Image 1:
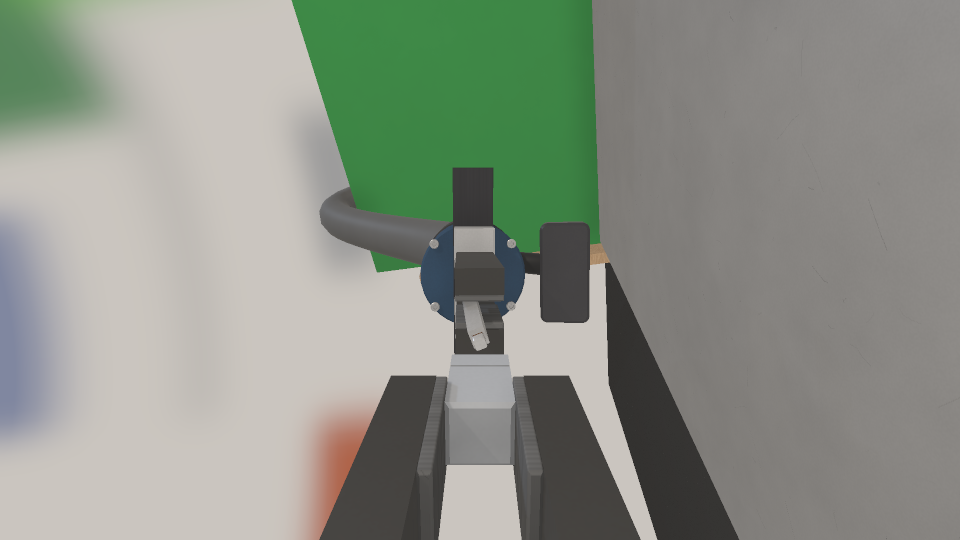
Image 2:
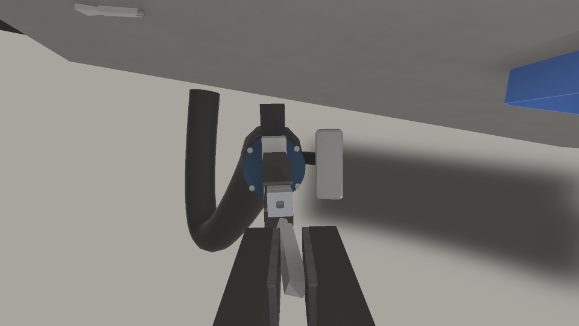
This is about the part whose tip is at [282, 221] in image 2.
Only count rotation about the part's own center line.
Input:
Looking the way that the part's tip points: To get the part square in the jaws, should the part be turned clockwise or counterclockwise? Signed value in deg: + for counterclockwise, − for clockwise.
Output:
21
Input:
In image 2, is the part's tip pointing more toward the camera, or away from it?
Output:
away
